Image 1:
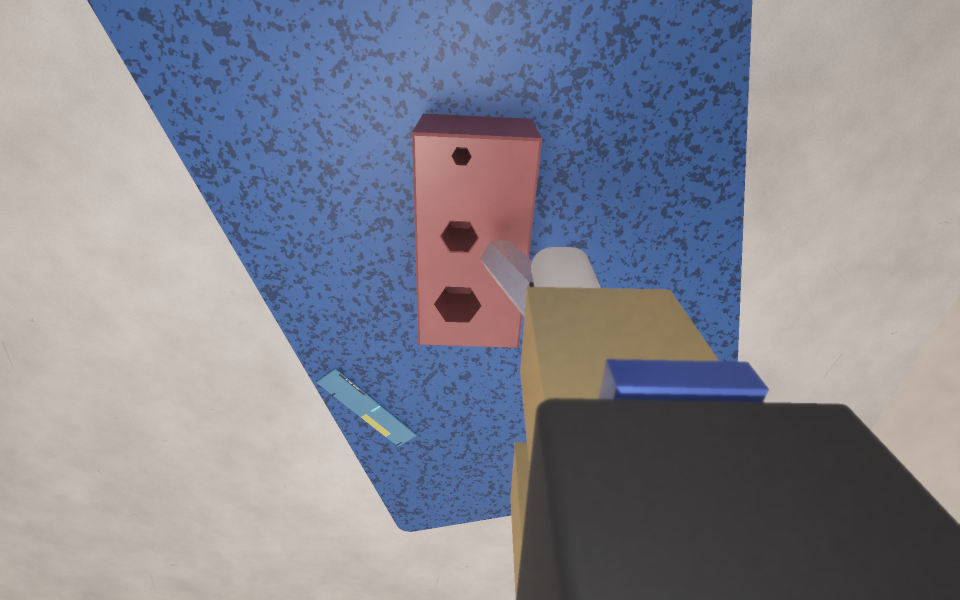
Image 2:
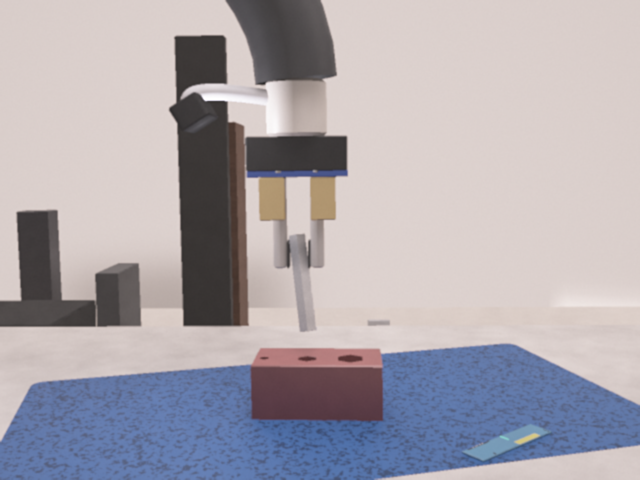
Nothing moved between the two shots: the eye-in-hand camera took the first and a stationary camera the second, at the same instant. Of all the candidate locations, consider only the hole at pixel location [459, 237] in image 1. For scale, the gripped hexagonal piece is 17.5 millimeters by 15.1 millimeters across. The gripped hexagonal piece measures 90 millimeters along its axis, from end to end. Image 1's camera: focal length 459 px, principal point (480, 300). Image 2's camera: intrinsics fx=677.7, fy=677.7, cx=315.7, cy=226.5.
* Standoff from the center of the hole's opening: 20.2 mm
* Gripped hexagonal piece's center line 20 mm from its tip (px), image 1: (513, 272)

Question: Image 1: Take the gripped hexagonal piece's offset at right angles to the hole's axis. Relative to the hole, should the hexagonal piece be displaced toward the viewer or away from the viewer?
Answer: Toward the viewer

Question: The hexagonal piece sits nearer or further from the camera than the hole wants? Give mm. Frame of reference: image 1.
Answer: Further, 1.0 mm.
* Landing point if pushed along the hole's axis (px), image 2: (308, 352)
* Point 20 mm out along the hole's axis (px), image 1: (458, 255)

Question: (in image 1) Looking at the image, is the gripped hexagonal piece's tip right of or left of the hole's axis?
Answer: Right

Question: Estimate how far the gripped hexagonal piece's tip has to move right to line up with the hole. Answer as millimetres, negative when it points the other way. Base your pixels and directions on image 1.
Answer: -18.4

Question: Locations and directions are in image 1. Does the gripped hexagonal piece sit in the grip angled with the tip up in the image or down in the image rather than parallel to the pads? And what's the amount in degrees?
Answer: Down, 6°
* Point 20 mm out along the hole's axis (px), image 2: (306, 336)

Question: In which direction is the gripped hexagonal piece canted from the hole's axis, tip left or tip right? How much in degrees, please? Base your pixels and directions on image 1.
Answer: Left, 15°

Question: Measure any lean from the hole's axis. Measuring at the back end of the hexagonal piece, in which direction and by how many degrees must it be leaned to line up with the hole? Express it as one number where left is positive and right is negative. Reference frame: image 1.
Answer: +15°
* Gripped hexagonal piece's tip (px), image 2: (308, 331)

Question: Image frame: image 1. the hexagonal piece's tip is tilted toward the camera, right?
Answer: no
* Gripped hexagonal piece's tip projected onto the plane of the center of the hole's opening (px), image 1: (497, 238)
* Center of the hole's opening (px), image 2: (307, 358)
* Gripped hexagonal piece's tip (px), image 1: (499, 256)
